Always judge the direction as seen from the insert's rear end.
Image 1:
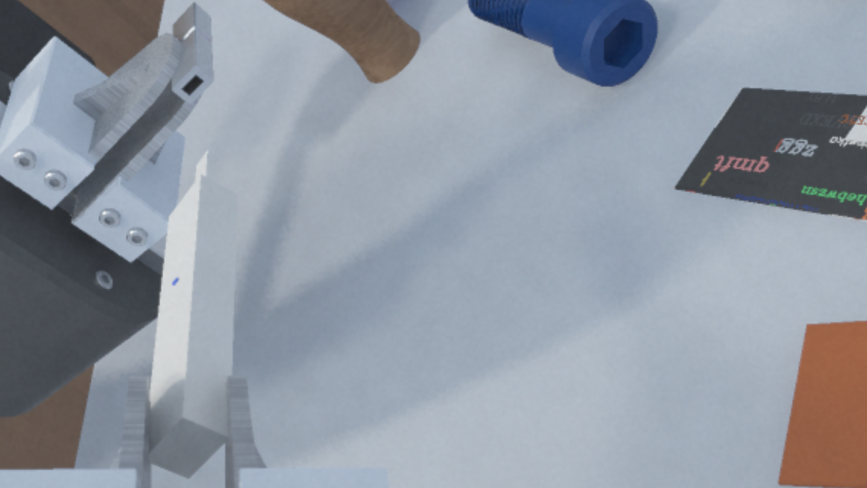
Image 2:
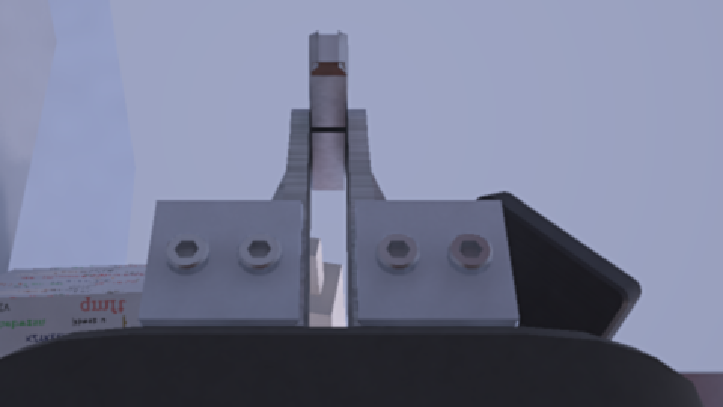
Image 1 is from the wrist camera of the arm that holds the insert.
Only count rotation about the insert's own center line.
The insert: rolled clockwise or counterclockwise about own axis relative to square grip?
clockwise
